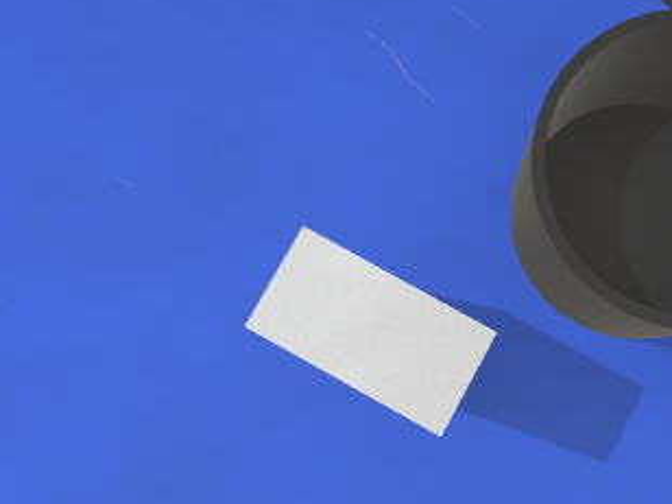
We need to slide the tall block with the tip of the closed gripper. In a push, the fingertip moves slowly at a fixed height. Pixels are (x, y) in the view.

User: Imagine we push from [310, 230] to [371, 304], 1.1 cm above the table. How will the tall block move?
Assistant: It slides along with almost no turn.
